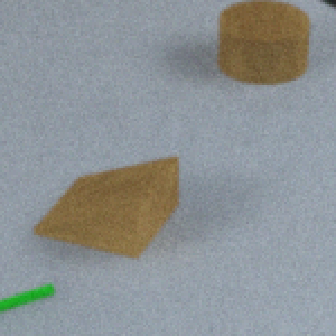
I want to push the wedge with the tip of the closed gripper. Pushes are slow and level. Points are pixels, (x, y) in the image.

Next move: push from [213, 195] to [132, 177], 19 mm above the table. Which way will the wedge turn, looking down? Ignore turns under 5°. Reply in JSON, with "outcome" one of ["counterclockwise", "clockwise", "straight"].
{"outcome": "counterclockwise"}
